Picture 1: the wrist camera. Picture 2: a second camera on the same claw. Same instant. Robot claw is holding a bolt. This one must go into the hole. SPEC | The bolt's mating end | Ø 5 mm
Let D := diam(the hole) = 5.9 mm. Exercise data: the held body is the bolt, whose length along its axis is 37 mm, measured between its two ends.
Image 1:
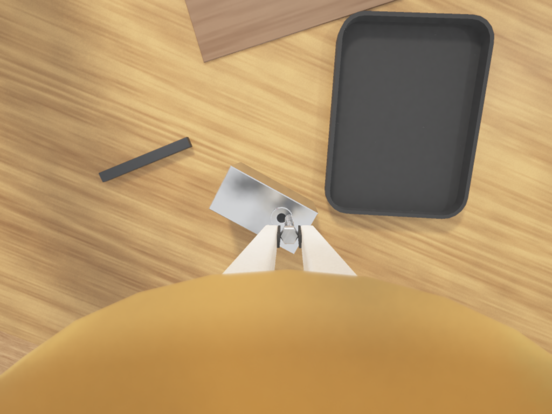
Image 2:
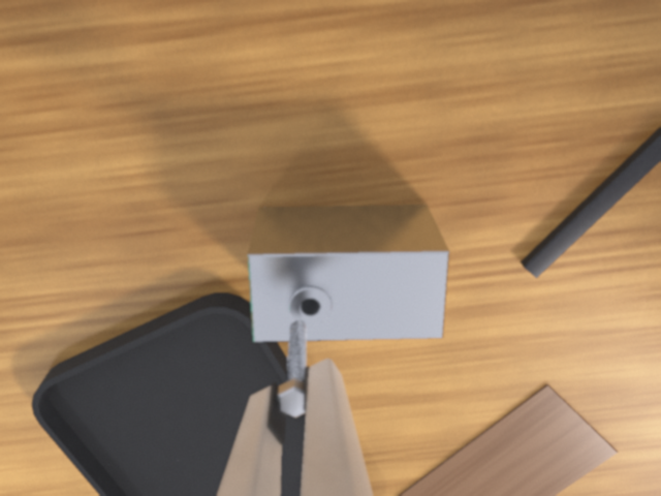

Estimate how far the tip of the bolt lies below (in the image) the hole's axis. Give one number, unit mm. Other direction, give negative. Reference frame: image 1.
-1.1
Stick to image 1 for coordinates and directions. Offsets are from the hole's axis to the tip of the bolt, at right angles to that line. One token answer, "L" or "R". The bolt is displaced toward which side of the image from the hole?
R
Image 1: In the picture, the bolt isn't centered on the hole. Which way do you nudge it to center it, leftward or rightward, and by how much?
Leftward, 4.6 mm
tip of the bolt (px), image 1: (289, 218)
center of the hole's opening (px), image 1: (281, 218)
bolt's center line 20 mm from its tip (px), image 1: (289, 227)
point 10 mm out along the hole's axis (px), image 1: (281, 222)
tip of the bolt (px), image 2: (298, 326)
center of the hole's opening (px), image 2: (310, 307)
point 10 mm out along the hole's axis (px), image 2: (310, 324)
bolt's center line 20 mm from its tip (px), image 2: (296, 364)
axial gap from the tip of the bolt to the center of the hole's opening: 5.5 mm
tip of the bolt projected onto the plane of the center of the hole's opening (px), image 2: (298, 317)
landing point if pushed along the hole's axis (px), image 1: (289, 216)
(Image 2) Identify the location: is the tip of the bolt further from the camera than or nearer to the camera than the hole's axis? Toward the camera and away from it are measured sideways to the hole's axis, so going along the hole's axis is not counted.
further
